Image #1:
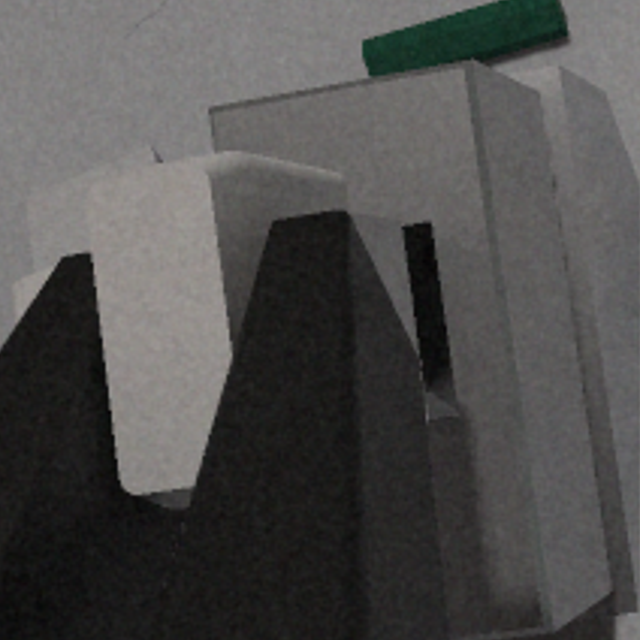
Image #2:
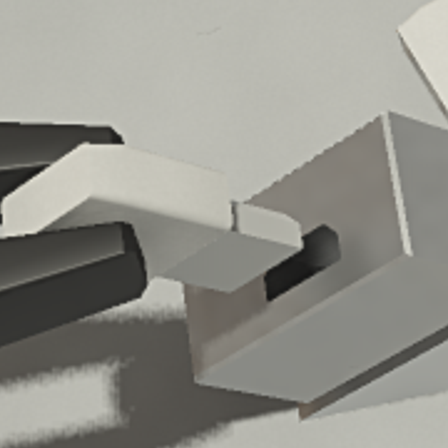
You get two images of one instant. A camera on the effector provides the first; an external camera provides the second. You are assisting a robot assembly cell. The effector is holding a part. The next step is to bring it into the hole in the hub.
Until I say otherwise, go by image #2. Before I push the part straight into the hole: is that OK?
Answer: Yes. It's lined up and straight, so push it straight in.
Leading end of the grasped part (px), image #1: (376, 326)
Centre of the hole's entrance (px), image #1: (405, 324)
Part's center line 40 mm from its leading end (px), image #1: (174, 329)
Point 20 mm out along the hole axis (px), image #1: (326, 325)
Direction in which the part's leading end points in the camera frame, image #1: [0.16, 0.06, 0.99]
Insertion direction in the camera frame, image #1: [0.16, 0.06, 0.99]
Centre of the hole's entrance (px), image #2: (300, 260)
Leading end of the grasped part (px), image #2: (264, 250)
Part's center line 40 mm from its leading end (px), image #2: (54, 199)
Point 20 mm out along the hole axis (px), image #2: (204, 236)
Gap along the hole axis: 7.6 mm
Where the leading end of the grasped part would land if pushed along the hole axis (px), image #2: (300, 259)
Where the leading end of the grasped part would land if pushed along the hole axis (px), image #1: (404, 325)
